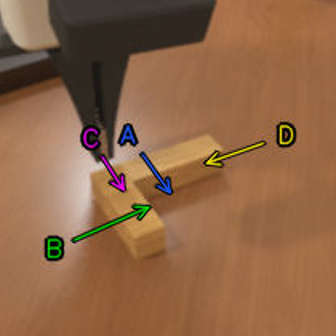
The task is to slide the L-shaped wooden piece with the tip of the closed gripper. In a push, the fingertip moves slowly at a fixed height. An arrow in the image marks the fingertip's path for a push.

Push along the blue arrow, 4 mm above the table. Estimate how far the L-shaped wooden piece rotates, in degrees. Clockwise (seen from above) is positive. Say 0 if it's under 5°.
16
